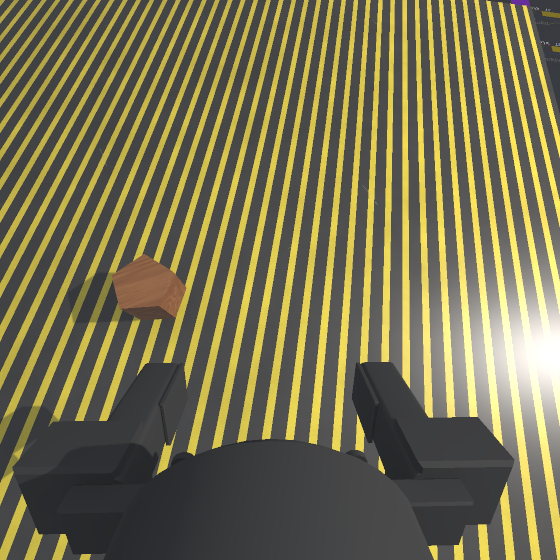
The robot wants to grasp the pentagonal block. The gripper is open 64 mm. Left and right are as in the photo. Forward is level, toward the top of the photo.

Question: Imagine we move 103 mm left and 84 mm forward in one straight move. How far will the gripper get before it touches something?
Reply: All the way

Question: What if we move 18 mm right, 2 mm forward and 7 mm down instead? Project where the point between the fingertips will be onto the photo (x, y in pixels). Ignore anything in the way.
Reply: (314, 374)

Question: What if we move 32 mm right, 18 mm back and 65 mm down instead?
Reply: (325, 416)

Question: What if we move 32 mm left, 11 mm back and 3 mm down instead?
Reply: (185, 413)

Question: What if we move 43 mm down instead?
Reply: (270, 382)

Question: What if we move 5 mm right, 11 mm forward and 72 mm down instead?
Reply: (278, 364)

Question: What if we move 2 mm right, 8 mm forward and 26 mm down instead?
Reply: (275, 363)

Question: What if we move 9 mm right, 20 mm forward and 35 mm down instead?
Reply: (288, 342)

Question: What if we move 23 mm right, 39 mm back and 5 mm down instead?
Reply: (333, 498)
